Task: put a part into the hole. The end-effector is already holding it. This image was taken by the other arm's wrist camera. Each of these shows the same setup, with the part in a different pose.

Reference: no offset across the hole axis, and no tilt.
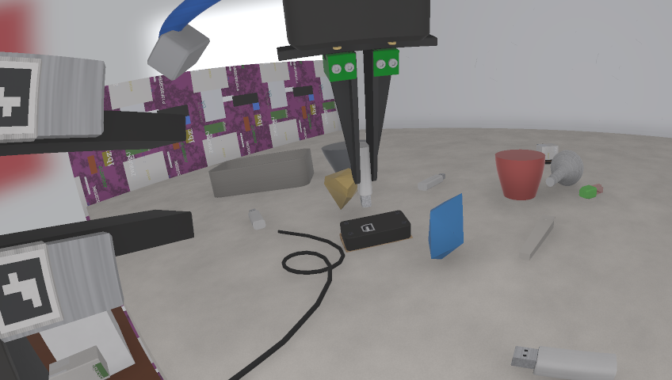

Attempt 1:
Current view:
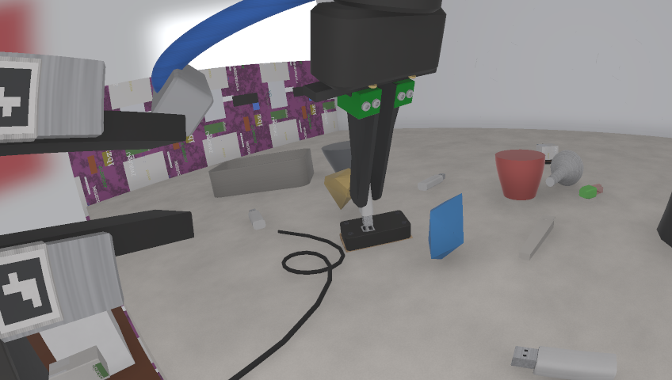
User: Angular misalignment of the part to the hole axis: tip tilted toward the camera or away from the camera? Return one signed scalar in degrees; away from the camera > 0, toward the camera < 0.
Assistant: 0
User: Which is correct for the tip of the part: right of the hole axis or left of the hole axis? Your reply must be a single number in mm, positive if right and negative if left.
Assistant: 0.3
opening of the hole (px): (367, 227)
